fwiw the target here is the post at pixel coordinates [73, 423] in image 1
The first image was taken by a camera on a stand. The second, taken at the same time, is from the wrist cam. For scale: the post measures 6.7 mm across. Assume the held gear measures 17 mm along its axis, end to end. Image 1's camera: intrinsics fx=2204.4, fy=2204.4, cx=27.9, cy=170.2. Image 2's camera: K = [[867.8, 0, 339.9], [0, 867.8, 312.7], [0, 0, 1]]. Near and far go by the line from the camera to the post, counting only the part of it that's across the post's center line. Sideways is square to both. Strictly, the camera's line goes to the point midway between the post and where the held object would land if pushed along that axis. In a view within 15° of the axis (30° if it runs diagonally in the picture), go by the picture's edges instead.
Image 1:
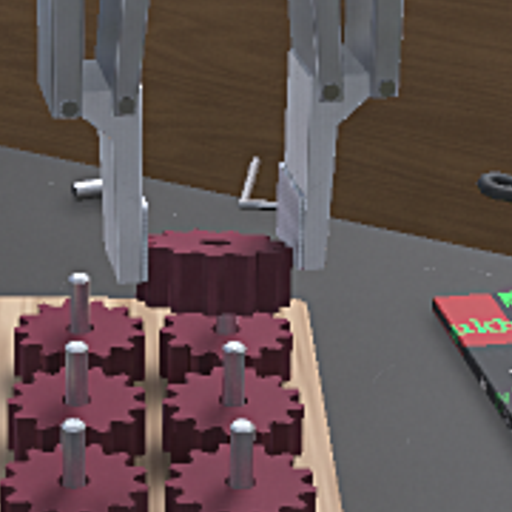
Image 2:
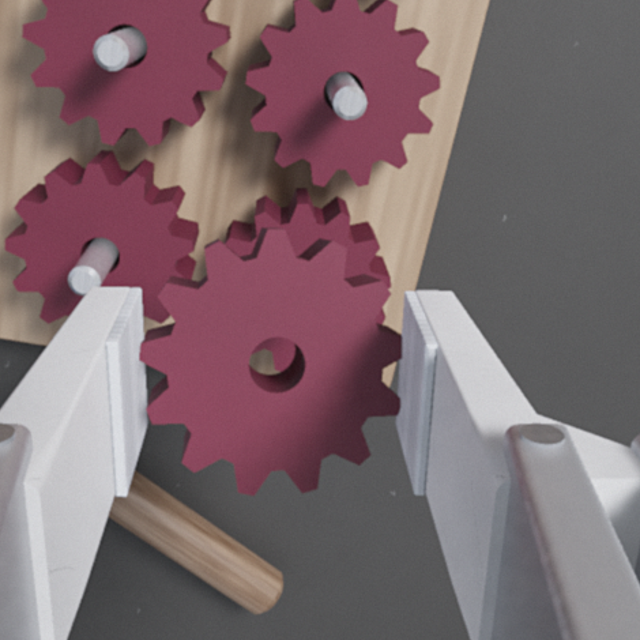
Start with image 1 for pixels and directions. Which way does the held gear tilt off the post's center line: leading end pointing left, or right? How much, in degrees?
left, 1.7°

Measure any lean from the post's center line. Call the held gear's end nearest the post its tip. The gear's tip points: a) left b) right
a

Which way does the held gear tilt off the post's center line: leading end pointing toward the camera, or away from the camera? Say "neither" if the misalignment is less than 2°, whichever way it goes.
toward

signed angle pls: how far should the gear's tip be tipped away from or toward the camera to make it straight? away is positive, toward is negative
+15.2°

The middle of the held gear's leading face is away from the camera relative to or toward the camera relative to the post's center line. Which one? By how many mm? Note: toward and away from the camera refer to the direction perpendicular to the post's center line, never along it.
away, 7.4 mm

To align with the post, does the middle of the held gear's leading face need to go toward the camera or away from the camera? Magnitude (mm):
toward, 7.4 mm

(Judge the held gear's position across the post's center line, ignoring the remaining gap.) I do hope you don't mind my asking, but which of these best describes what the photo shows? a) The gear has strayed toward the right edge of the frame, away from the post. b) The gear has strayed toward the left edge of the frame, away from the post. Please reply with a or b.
a

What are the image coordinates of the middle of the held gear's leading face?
[212, 301]

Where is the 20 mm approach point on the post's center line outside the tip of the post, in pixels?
[72, 359]

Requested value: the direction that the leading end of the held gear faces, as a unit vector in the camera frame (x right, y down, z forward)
[-0.03, 0.99, 0.14]

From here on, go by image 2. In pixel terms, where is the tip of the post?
[83, 282]

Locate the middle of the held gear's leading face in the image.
[269, 349]

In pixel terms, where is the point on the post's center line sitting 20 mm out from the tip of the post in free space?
[61, 317]

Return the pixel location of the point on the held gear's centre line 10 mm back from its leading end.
[274, 358]

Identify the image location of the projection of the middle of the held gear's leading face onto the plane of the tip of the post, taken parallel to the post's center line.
[271, 284]

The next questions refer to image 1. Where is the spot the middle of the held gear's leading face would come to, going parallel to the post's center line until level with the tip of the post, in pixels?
[210, 411]

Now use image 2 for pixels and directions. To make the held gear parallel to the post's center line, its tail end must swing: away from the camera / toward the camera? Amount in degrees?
away, 15.3°

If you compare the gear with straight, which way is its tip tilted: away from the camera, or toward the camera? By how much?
Away from the camera, 15.3 degrees
